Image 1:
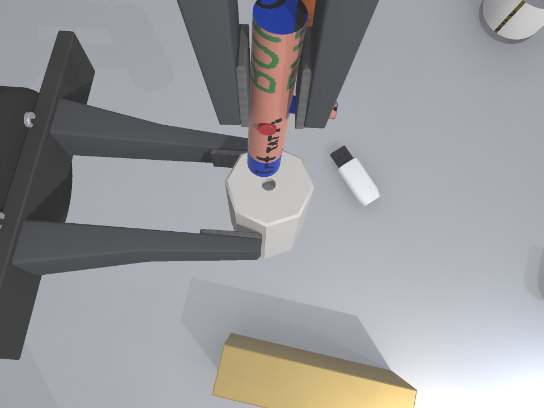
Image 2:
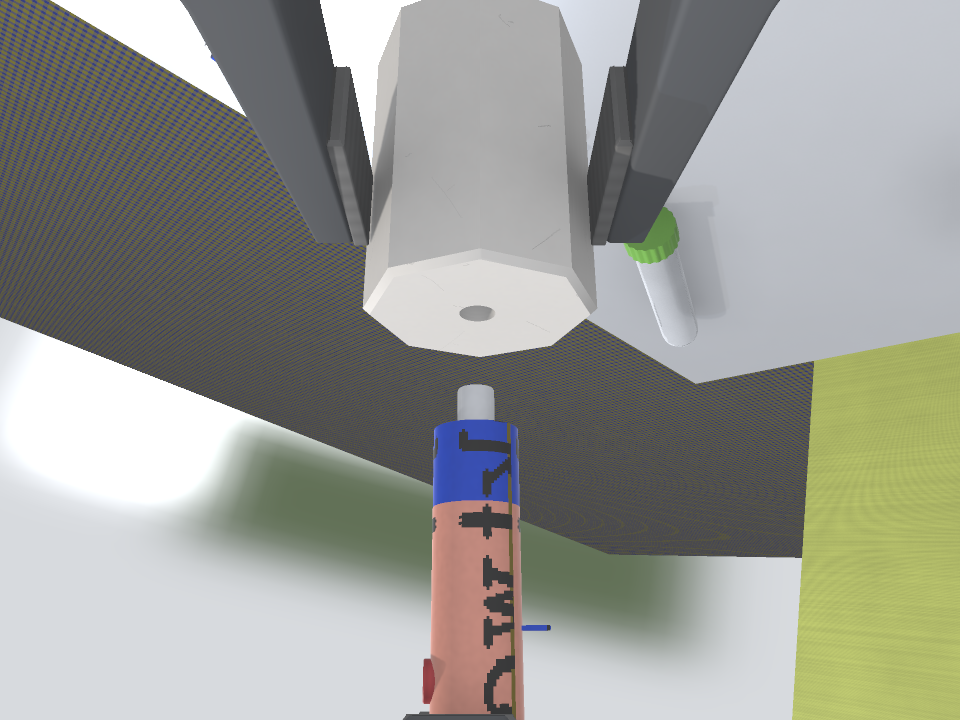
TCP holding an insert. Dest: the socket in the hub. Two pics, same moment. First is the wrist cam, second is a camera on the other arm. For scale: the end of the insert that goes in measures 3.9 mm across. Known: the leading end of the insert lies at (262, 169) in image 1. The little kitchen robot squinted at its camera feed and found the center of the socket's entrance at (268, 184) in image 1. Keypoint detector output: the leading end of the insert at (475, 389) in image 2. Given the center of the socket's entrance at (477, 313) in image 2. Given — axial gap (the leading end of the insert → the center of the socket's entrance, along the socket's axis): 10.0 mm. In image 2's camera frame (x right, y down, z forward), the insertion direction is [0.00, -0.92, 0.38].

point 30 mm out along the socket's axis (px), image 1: (271, 132)
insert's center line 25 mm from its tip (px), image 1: (268, 120)
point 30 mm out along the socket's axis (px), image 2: (477, 584)
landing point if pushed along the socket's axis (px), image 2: (476, 306)
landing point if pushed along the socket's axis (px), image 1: (262, 184)

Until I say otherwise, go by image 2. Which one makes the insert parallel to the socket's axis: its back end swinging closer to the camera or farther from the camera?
closer

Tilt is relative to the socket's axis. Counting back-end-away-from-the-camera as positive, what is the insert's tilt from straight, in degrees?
2 degrees

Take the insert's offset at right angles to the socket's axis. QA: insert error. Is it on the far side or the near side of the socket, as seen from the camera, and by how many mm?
Near side, 2 mm
